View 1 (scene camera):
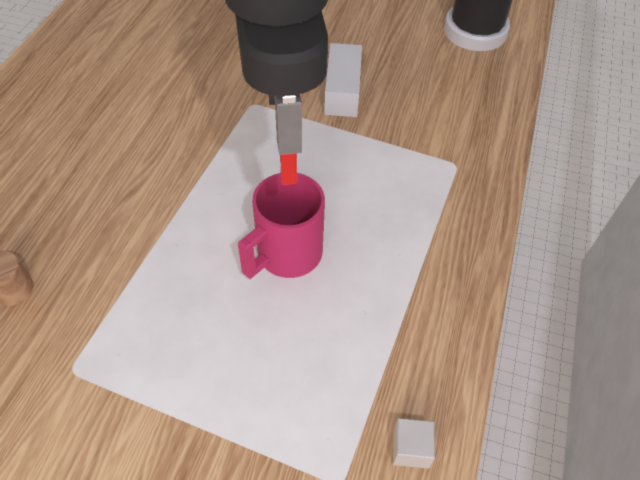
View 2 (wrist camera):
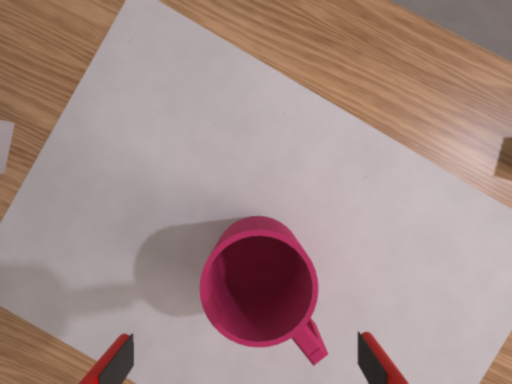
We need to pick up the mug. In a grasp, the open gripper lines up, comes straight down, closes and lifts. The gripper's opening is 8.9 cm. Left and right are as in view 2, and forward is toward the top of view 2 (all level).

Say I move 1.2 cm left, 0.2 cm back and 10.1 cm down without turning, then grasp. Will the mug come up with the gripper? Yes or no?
No
